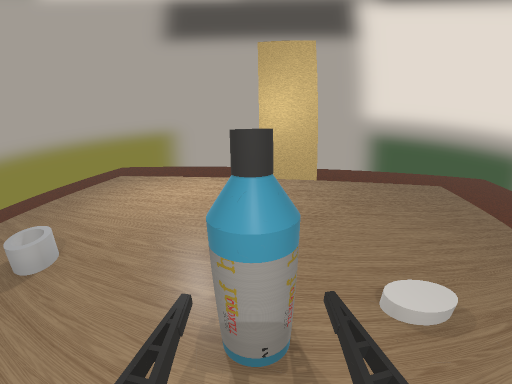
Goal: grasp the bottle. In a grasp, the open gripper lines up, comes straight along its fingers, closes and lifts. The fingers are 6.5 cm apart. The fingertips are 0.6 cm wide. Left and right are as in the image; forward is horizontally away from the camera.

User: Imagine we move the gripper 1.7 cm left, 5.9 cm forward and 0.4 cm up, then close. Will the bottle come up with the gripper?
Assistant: No.

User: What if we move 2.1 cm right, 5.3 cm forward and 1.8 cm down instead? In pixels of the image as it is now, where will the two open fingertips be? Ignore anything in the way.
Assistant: (241, 270) and (330, 266)

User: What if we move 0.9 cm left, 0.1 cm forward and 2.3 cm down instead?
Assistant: (183, 325) and (301, 326)

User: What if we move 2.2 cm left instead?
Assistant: (152, 295) and (280, 299)

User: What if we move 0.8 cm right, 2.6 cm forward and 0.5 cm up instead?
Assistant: (214, 262) and (327, 259)

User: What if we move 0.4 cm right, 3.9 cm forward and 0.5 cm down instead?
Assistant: (213, 264) and (314, 262)

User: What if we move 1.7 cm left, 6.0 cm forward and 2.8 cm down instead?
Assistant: (193, 274) and (278, 274)

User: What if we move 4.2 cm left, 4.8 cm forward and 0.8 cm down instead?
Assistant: (153, 259) and (242, 262)
